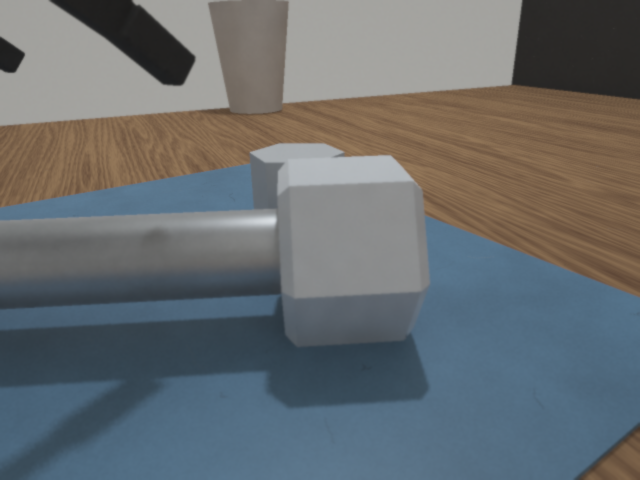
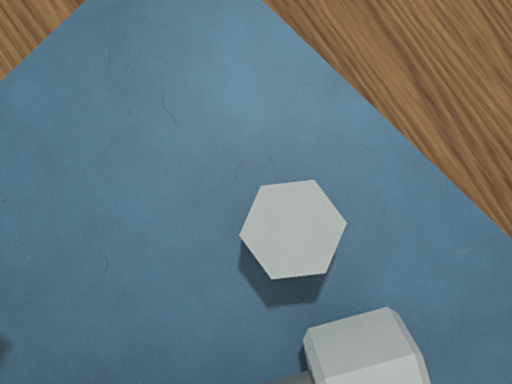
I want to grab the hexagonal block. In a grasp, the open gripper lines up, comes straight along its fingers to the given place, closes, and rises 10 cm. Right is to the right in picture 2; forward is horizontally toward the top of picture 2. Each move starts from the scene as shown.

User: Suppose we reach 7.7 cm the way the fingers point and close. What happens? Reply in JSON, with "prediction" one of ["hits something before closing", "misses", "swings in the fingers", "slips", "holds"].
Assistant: {"prediction": "hits something before closing"}

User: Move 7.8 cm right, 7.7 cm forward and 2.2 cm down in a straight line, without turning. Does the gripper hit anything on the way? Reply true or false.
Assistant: false

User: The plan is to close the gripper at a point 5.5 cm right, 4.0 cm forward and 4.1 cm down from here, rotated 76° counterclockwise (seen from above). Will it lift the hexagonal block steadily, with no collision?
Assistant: Yes
